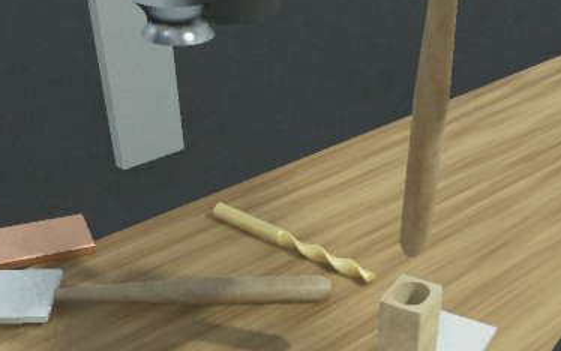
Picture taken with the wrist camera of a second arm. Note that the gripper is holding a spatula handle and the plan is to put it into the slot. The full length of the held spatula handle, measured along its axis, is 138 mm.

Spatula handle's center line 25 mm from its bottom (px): (422, 177)
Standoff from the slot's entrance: 5.2 mm
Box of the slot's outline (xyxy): [392, 281, 430, 305]

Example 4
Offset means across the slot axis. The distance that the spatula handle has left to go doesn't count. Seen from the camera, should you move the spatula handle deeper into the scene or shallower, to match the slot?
Shallower

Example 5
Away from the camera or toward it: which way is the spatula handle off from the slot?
away

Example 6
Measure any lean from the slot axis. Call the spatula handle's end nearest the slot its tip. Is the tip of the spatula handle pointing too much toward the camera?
No

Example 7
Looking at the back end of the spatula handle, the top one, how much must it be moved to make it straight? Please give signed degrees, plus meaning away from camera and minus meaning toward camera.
+7°
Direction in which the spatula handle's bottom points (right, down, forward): [-0.06, 0.69, 0.72]
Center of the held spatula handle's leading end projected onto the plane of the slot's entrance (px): (412, 265)

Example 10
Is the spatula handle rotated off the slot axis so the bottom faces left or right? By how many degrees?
2° left

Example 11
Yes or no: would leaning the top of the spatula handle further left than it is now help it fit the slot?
yes
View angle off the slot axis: 56°
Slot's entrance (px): (411, 293)
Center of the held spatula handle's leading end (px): (413, 250)
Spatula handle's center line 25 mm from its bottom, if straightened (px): (419, 171)
